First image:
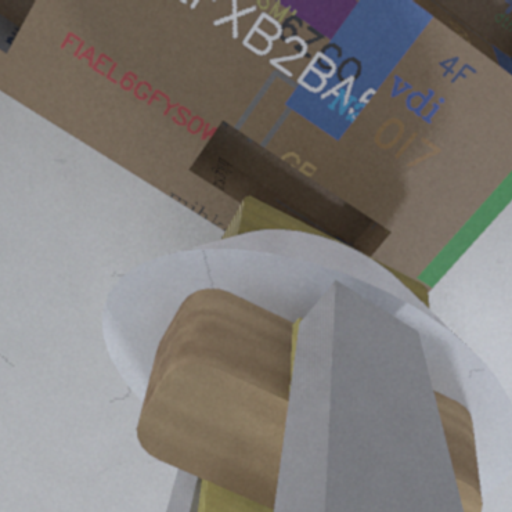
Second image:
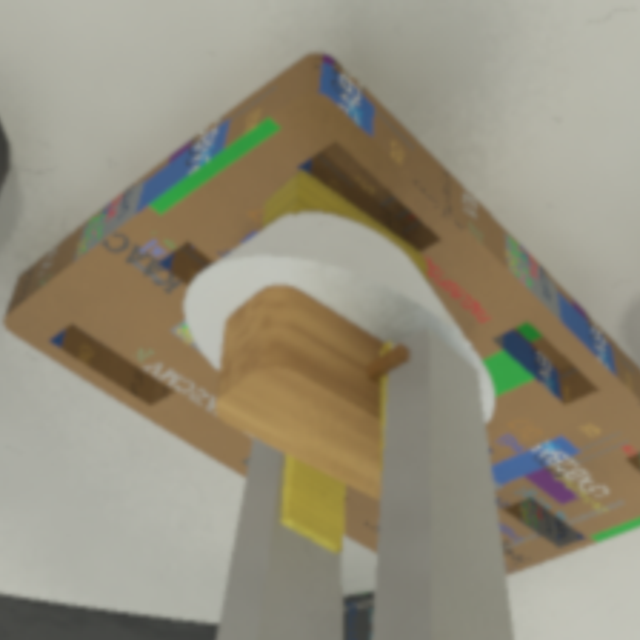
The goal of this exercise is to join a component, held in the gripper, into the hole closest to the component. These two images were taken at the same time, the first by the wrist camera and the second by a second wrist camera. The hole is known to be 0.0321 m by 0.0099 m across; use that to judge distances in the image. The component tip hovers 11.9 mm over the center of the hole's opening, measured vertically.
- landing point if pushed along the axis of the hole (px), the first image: [324, 225]
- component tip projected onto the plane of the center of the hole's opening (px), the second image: [350, 183]
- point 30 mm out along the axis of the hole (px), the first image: [285, 299]
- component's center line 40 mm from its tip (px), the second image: [347, 404]
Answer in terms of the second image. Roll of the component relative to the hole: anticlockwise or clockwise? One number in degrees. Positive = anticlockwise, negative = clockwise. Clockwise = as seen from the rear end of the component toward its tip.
6.5
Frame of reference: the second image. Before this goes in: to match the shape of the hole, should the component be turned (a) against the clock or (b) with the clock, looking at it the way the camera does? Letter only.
b
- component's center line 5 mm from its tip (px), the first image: [323, 279]
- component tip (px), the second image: [348, 226]
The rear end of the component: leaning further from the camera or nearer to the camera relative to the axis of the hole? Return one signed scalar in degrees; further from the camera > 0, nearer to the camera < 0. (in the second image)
-1.4
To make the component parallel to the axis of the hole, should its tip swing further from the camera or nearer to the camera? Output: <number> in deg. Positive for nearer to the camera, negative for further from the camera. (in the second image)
1.4
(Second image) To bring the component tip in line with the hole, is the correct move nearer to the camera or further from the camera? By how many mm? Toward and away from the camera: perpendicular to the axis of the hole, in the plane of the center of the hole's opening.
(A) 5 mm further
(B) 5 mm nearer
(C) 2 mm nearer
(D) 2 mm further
A
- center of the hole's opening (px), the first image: [291, 201]
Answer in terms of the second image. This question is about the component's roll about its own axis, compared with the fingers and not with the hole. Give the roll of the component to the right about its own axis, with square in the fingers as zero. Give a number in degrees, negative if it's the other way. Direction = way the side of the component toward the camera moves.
-6.5
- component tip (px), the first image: [324, 262]
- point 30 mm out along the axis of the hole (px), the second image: [368, 322]
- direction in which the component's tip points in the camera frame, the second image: [-0.05, -0.74, 0.67]
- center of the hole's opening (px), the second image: [371, 204]
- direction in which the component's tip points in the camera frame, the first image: [0.06, -0.62, 0.78]
